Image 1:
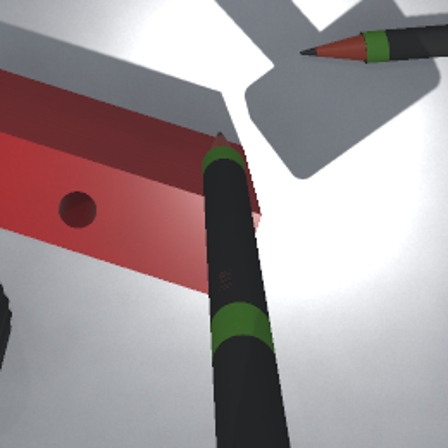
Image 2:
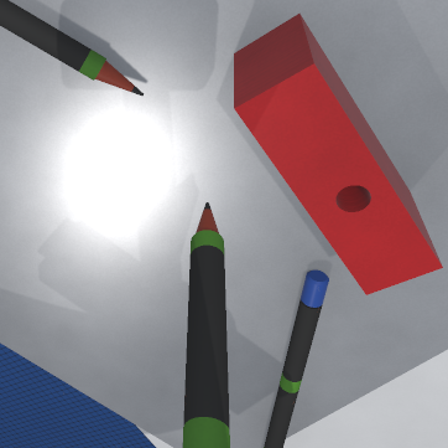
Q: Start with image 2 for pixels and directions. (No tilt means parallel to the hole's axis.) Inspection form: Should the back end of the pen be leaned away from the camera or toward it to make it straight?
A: The back end should be leaned 2° toward the camera.
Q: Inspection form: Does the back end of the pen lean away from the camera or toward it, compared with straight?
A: The back end leans 2° away from the camera.
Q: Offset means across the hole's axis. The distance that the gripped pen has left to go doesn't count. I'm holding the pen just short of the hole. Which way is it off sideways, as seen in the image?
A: Left.
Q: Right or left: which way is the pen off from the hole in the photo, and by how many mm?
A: Left, 42 mm
